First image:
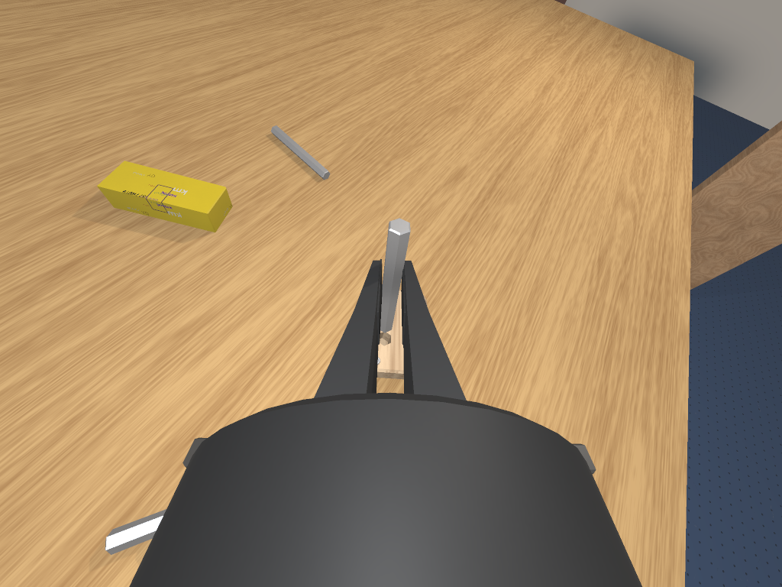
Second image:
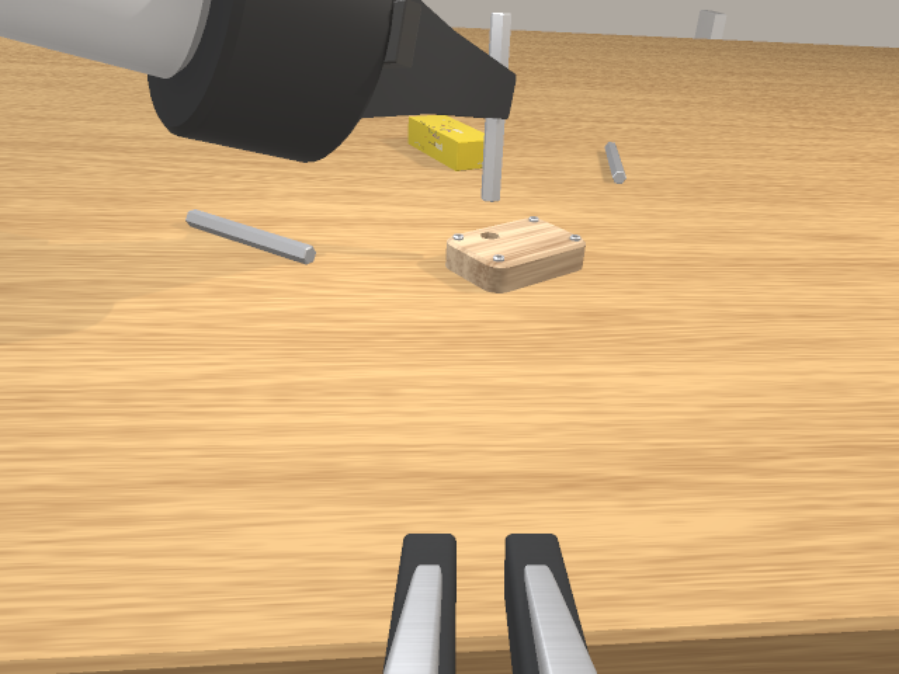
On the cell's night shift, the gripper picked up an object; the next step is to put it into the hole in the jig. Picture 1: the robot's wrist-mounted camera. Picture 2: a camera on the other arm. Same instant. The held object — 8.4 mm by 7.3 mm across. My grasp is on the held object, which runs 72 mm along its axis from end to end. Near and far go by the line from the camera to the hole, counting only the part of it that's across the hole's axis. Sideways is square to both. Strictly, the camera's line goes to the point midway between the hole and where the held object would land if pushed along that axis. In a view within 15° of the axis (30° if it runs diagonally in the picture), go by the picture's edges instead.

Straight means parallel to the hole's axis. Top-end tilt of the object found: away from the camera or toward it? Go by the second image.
The top end is tilted 7° away from the camera.
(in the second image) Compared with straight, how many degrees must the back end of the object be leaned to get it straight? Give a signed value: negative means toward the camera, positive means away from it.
-7°
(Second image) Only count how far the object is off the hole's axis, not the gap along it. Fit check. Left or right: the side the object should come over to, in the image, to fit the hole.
Right
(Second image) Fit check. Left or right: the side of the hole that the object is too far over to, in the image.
Left
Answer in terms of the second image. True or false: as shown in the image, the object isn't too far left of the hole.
False
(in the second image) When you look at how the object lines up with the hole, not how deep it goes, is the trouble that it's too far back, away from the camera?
Yes
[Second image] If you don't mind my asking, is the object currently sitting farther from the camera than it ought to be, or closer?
farther
